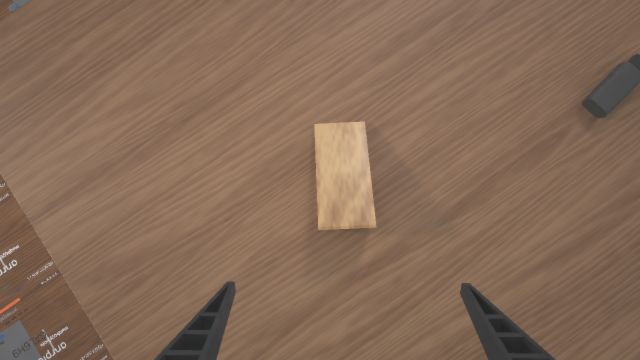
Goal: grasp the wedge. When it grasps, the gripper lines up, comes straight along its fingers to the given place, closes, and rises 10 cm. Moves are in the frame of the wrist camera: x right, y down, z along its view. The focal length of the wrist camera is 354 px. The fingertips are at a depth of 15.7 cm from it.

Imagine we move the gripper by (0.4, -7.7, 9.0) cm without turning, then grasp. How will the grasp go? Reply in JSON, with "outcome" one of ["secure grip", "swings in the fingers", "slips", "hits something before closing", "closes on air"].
{"outcome": "closes on air"}
